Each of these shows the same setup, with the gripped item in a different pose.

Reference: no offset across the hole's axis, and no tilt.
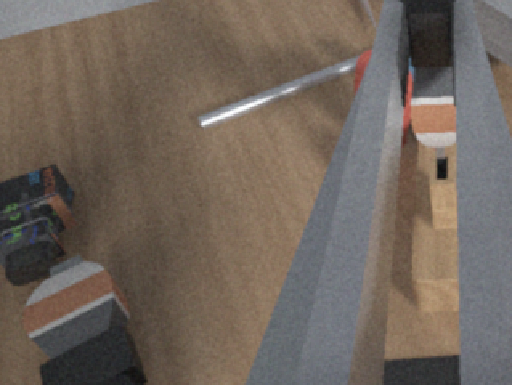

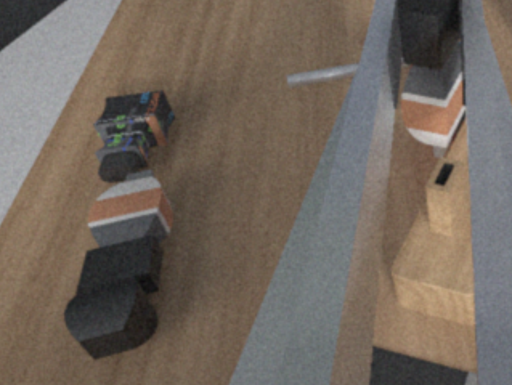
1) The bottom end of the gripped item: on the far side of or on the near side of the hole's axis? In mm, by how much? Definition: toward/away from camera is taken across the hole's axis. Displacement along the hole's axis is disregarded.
0.0 mm
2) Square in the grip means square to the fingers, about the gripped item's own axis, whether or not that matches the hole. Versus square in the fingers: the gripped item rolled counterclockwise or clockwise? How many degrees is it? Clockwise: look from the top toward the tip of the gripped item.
Clockwise, 19.8°
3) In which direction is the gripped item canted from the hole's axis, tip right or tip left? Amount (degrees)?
Right, 0.1°
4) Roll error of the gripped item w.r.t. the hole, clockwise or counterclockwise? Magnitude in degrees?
0.0°
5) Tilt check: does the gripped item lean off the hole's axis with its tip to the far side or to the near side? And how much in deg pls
Far side, 0.1°
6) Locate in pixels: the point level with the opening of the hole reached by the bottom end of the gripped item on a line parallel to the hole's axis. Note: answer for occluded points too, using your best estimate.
(444, 174)
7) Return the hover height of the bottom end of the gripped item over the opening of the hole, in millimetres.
11.2 mm

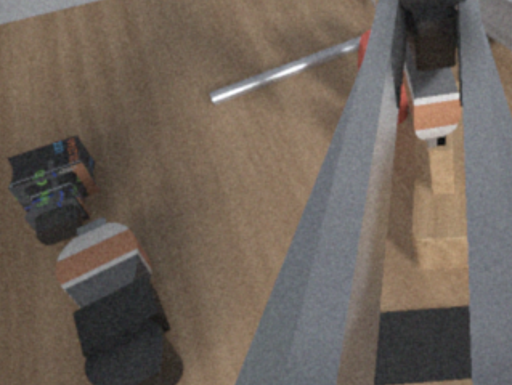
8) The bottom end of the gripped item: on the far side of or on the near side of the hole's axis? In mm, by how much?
Near side, 11.0 mm
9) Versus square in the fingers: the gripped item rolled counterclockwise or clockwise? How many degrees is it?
Counterclockwise, 12.5°
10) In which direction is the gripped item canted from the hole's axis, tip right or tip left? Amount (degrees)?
Left, 3.2°
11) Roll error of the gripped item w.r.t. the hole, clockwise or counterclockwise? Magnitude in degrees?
Counterclockwise, 12.7°
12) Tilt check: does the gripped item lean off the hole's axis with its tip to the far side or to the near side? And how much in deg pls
Far side, 5.3°
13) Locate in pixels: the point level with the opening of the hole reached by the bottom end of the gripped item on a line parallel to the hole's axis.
(431, 160)
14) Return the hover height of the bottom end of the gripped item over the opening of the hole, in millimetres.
10.2 mm
